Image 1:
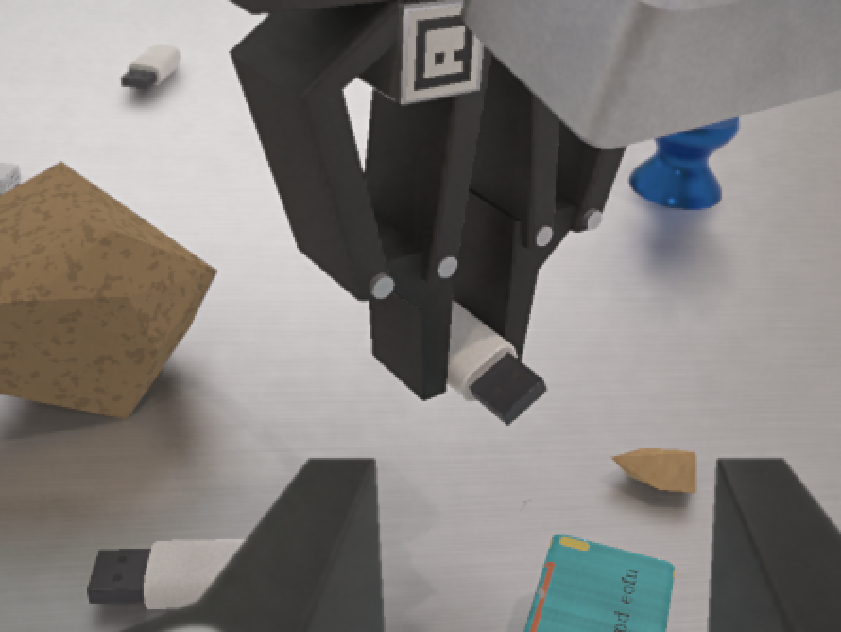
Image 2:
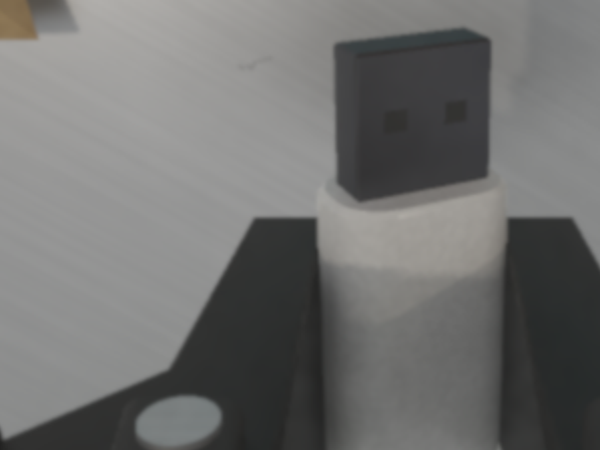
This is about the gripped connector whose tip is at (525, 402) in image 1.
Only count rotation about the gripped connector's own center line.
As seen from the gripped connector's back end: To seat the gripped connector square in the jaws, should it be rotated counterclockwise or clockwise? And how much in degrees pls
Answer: 27 deg counterclockwise

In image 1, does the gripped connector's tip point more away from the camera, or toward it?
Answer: toward
